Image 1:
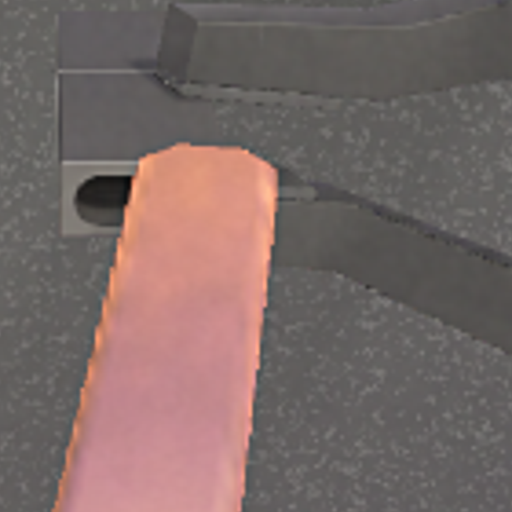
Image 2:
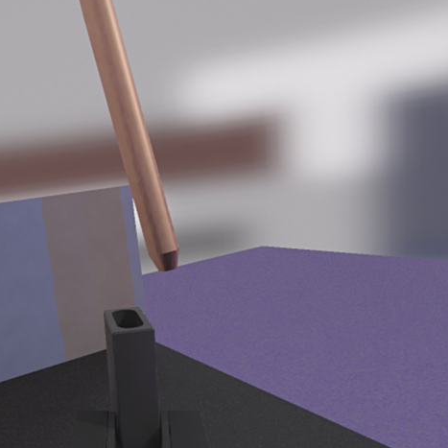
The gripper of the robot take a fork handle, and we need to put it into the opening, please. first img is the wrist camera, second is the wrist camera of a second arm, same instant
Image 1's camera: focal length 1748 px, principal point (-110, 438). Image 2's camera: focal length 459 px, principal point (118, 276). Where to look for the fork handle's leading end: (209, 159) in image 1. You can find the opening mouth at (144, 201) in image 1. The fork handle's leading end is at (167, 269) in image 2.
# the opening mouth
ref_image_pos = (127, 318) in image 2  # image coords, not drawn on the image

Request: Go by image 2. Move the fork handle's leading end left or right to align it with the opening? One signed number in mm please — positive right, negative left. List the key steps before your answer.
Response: Leading end at (167, 269), opening at (127, 318)
Gap along the axis ≈ 12.0 mm
Pushed straight in, it lands at (170, 321)
Its miss has a component of 43.2 px right
Scale that way ≈ 4.29 px/mm
Offset = 43.2 / 4.29 = 10.1 mm
So: -10.1
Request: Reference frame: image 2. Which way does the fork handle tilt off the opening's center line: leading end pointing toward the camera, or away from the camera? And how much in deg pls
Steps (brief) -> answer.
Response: If it were straight, the fork handle would be seen about 79° from end-on
It's seen about 86° from end-on
Its tail end leans 86 - 79 = 7° away from the camera, so its leading end points toward the camera
So: 7° toward
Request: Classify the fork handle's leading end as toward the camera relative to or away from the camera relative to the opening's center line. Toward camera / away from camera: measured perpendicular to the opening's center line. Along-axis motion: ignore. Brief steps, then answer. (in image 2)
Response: Image 2: leading end at (167, 269), opening at (127, 318)
Image 1: leading end at (209, 159), opening at (144, 201)
Let g be the gap along the axis, d the offset away from image 2's camera, and s the offset to the right in image 2
s ≈ 10.1 mm
In image 2 it looks 10.1 mm out along the axis: 0.96 g + 0.28 d - 0.01 s = 10.1
In image 1 it looks 7.5 mm across the axis (right is positive): -0.93 d + 0.36 s = 7.5
Solving: g = 11.8 mm, d = -4.2 mm
So: toward
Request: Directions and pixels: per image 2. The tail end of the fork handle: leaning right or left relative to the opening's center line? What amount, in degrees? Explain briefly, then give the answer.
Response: Leading end at (167, 269)
50 mm back along its center line: (107, 48)
If it were straight, that would be at (155, 27)
The difference has a component of 48.8 px left
At about 4.77 px/mm, that's 48.8 / 4.77 = 10.2 mm
Its tail end leans asin(10.2 / 50) = 12° that way, so its leading end points right
So: 12° left
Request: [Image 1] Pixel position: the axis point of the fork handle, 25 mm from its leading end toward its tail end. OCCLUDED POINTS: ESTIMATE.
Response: (186, 287)
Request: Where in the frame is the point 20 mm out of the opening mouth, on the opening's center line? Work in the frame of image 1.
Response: (154, 267)
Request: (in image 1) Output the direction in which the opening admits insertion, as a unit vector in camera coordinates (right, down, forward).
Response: [0.07, -0.47, 0.88]
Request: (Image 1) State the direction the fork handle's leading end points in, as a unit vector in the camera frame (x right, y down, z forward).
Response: [0.23, -0.61, 0.76]
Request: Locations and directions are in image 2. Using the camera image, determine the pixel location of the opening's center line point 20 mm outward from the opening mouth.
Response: (121, 234)
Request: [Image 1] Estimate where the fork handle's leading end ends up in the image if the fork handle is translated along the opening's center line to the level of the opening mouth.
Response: (200, 124)
